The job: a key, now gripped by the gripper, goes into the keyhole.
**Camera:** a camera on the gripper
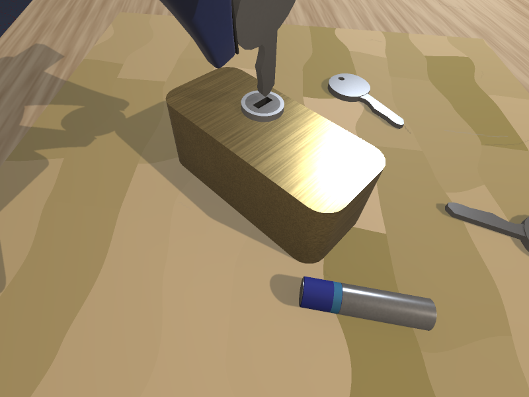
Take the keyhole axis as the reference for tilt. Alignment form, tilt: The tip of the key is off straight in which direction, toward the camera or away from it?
The tip is off straight by 25° away from the camera.

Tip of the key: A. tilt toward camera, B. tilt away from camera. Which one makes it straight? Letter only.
A

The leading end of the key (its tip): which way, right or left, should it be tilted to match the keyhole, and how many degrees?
Left, 2°

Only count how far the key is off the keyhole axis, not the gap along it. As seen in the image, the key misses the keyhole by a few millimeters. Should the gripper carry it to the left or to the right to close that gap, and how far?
To the left, 1 mm

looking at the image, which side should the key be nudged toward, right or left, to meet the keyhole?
left

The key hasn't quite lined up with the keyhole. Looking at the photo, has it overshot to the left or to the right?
It has overshot to the right.
